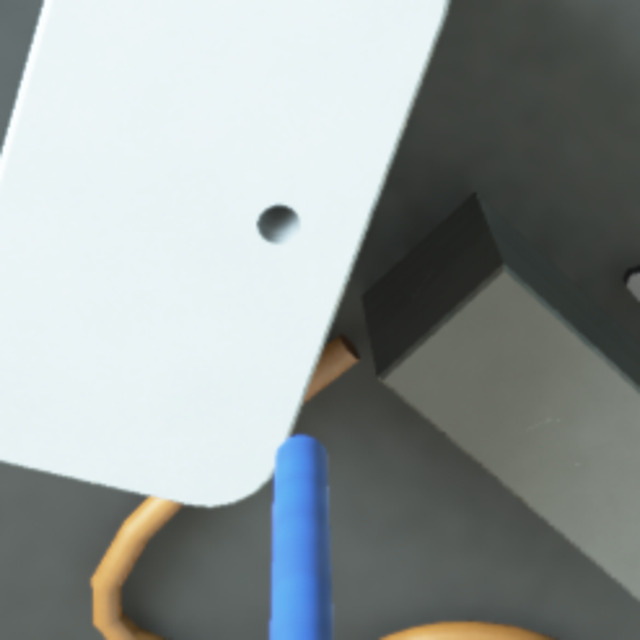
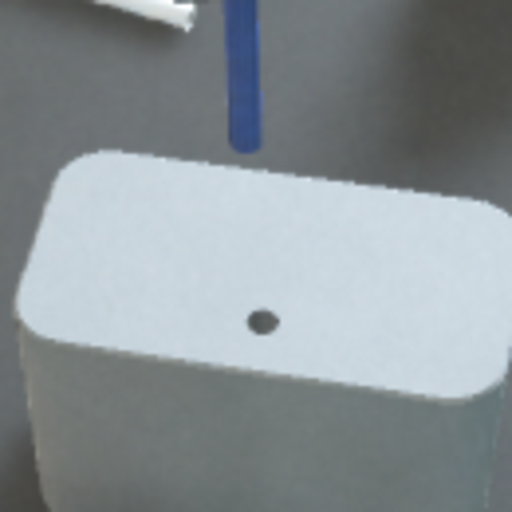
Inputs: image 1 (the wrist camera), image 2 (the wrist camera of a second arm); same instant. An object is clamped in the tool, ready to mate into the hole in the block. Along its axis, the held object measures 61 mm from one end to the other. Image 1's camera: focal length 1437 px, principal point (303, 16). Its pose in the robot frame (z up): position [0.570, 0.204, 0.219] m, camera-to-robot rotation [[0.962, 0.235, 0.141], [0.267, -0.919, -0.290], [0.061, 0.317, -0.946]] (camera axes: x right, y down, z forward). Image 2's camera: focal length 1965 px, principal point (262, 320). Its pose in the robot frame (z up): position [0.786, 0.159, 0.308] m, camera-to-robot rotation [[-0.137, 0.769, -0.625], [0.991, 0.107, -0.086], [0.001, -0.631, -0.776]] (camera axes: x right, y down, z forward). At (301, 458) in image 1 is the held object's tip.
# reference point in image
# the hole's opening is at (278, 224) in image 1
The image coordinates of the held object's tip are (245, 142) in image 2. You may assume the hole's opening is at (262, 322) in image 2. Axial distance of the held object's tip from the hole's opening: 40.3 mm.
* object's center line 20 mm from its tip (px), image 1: (302, 624)
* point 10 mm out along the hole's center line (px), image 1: (283, 266)
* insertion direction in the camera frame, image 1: [-0.06, -0.32, 0.95]
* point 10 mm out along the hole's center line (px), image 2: (262, 280)
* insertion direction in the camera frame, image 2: [0.00, 0.63, 0.78]
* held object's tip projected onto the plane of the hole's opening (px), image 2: (247, 324)
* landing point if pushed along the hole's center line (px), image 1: (280, 244)
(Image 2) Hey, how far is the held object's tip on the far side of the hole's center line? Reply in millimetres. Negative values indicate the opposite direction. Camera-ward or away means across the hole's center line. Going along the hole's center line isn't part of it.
-0.5
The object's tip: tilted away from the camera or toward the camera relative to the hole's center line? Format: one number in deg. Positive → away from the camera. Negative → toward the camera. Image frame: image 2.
-3
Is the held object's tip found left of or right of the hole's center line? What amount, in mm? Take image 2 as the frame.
left, 2.4 mm
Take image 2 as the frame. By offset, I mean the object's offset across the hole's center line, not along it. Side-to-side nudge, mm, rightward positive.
2.4 mm
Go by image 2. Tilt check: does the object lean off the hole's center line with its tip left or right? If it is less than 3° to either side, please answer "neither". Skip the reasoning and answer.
neither
